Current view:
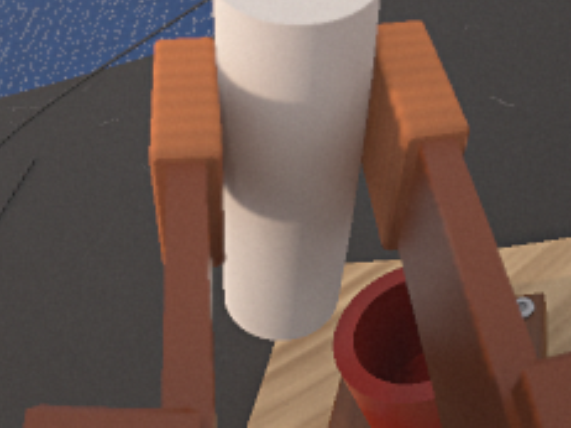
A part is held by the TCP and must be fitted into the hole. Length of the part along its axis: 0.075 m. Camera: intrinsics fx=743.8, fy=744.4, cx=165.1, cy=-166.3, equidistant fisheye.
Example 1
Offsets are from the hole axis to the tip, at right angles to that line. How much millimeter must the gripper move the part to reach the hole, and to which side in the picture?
21 mm to the right

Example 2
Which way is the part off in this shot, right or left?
It's off to the left.

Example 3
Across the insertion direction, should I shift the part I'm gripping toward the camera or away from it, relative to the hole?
I should shift it toward the camera.

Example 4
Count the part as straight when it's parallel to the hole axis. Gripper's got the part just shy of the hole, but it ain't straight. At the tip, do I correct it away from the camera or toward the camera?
Toward

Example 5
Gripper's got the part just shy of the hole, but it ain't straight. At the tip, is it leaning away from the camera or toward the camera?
Away

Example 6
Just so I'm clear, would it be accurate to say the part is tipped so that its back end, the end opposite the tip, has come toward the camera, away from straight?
Yes

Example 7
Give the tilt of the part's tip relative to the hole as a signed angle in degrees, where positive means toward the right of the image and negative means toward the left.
-18°

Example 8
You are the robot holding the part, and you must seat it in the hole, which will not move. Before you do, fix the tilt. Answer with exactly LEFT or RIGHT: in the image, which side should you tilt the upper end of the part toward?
LEFT
